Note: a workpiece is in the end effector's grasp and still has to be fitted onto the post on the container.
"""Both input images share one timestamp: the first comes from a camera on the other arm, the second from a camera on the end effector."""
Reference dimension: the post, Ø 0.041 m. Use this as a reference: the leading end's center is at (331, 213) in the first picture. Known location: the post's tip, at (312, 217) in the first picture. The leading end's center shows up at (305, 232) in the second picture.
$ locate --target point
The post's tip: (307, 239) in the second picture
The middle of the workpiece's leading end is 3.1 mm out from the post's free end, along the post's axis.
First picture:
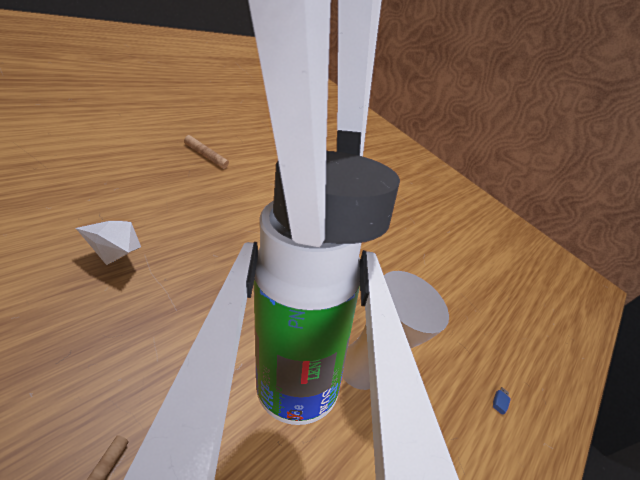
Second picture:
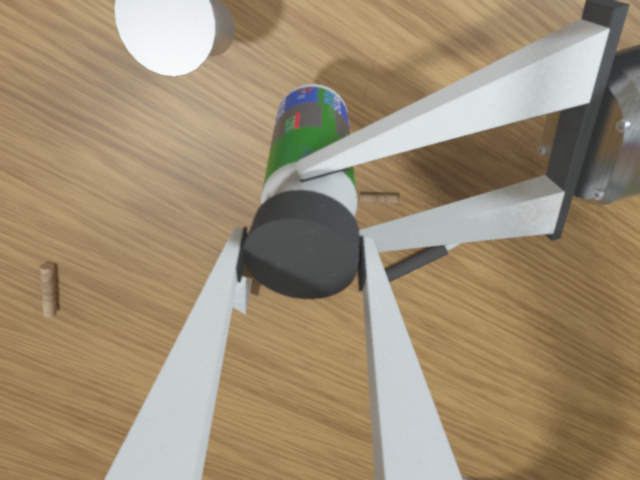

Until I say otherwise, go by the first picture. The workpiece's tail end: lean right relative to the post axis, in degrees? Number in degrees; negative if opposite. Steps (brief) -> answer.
Leading end at (331, 213)
10 mm back along its center line: (334, 189)
If it were straight, that would be at (334, 191)
The difference has a component of 0.7 px right
At about 2.7 px/mm, that's 0.7 / 2.7 = 0.3 mm
Its tail end leans asin(0.3 / 10) = 2° that way, so its leading end points left
Final answer: 2
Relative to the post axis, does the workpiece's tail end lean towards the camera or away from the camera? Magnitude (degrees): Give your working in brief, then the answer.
If it were straight, the workpiece would be seen about 58° from end-on
It's seen about 64° from end-on
Its tail end leans 64 - 58 = 6° away from the camera, so its leading end points towards the camera
Final answer: Away, 6 degrees
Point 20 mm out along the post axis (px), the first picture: (316, 171)
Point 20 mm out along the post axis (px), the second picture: (306, 274)
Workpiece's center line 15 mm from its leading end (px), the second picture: (300, 258)
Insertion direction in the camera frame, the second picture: [0.03, -0.69, 0.72]
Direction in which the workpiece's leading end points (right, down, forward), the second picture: [0.14, -0.68, 0.72]
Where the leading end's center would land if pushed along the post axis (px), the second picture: (306, 227)
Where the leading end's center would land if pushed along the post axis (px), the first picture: (330, 220)
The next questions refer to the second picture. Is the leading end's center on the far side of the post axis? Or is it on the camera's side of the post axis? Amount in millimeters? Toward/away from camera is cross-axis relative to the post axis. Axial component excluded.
Camera's side, 7.2 mm
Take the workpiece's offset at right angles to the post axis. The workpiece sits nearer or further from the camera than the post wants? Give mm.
Nearer, 7.2 mm.
